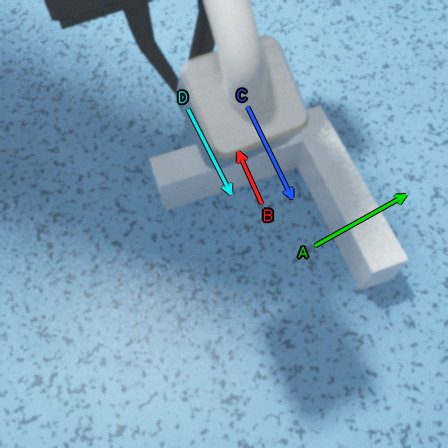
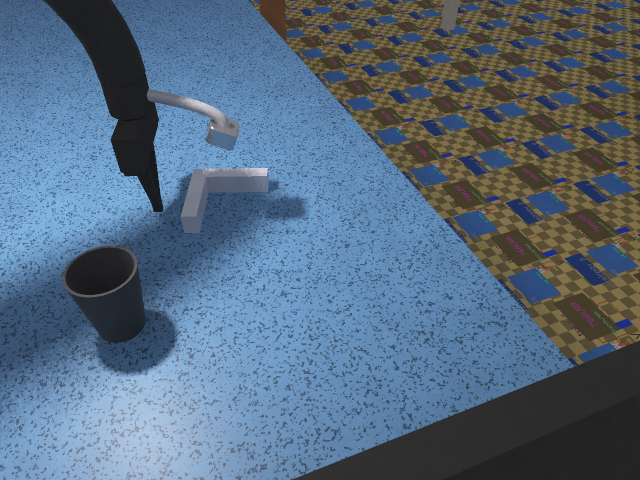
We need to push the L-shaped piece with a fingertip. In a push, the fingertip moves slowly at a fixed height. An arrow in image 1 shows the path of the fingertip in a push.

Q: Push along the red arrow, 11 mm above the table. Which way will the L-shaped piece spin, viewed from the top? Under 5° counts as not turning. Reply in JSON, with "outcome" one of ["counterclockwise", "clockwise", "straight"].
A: {"outcome": "clockwise"}
